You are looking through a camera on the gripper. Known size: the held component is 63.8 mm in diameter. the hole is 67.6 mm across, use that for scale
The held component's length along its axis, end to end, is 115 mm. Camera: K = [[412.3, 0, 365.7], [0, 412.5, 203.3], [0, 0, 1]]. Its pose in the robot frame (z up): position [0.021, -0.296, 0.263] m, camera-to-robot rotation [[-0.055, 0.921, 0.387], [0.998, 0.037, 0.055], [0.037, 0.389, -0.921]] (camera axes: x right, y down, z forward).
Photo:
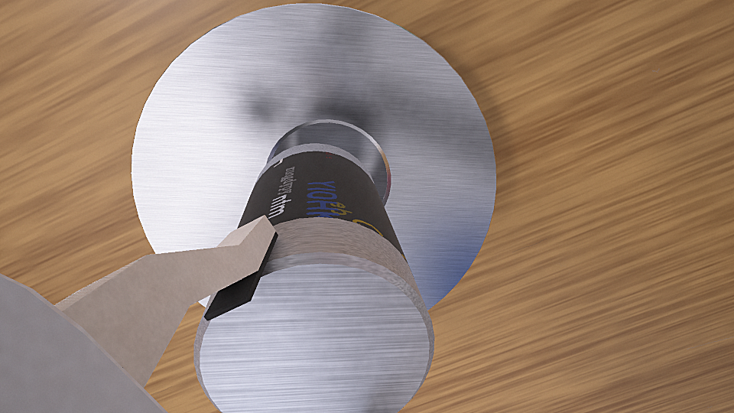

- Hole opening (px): [328, 182]
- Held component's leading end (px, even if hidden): [315, 202]
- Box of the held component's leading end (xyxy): [257, 146, 372, 253]
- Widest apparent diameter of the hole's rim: 119 px
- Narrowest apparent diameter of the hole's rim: 111 px
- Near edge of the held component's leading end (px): [324, 147]
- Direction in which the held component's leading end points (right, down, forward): [-0.12, -0.37, 0.92]
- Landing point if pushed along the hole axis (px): [318, 187]
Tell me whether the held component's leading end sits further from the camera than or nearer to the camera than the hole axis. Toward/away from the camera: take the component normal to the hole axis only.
Further
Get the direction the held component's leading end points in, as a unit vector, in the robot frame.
[0.02, -0.08, -1.00]
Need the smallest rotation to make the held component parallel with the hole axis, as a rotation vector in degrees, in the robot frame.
[5, 1, 0]
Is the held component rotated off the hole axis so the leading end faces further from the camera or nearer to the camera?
Further
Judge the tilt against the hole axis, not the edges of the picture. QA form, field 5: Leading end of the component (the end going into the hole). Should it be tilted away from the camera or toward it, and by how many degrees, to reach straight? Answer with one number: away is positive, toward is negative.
-2°
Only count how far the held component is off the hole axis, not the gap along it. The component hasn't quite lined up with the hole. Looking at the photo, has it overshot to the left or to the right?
It has overshot to the left.
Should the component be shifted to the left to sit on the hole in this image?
No
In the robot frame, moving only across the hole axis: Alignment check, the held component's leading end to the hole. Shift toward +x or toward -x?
-x
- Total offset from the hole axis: 6.1 mm
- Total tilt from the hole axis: 5°
